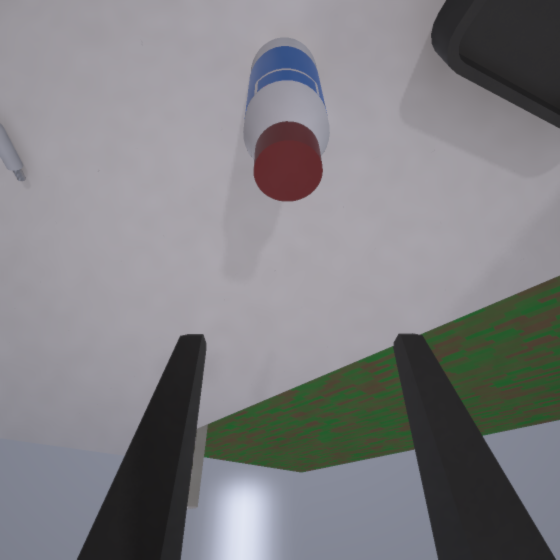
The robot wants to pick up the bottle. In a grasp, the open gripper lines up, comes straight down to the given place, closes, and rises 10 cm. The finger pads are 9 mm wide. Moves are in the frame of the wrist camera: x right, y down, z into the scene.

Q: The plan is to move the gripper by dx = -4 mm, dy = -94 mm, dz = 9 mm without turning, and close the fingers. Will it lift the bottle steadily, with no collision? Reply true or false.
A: false

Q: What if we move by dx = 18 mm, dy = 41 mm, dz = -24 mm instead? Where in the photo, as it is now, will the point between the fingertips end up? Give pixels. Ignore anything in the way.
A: (363, 480)
